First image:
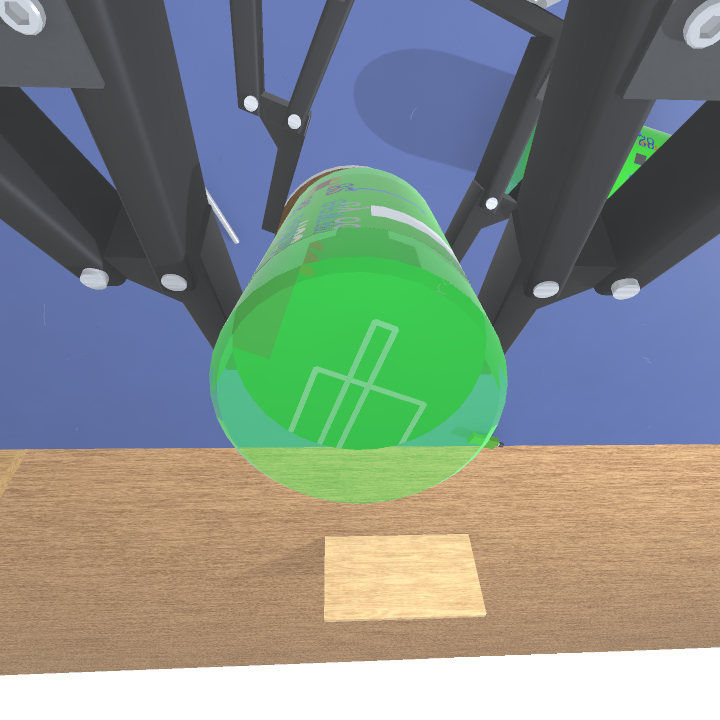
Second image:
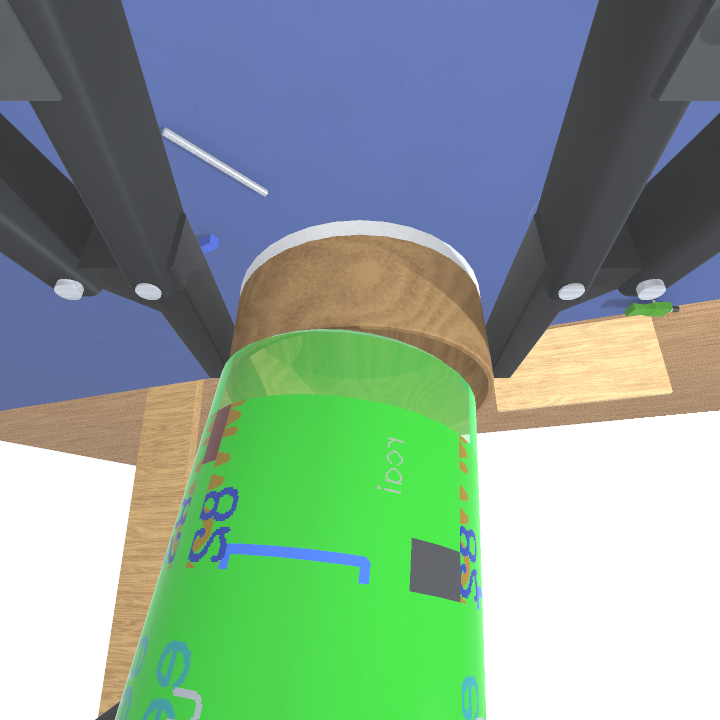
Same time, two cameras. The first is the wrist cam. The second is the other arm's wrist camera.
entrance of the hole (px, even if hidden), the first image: [356, 271]
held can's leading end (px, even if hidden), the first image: [360, 249]
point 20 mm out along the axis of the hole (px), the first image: [360, 293]
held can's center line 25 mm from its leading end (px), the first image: [360, 271]
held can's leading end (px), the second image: [348, 397]
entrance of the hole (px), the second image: [360, 399]
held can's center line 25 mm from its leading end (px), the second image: [334, 502]
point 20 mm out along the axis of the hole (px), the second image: [360, 473]
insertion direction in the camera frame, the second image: [0.00, -0.86, 0.51]
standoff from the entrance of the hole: 0.005 m
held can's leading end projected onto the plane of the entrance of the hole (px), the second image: [348, 379]
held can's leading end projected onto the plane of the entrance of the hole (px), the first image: [359, 244]

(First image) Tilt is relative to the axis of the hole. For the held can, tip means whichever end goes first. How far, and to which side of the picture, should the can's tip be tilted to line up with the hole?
4° to the left

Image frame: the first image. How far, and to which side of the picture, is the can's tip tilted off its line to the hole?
4° to the right

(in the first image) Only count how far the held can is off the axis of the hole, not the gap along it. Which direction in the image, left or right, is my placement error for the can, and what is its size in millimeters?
Right, 4 mm

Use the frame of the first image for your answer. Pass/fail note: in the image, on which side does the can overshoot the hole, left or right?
Right

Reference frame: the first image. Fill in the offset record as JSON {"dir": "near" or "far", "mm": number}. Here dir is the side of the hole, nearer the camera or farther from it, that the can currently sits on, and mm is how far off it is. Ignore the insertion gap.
{"dir": "near", "mm": 11}

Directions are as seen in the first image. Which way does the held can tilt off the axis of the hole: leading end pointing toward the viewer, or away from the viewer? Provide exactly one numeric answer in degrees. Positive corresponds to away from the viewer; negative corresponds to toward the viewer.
5
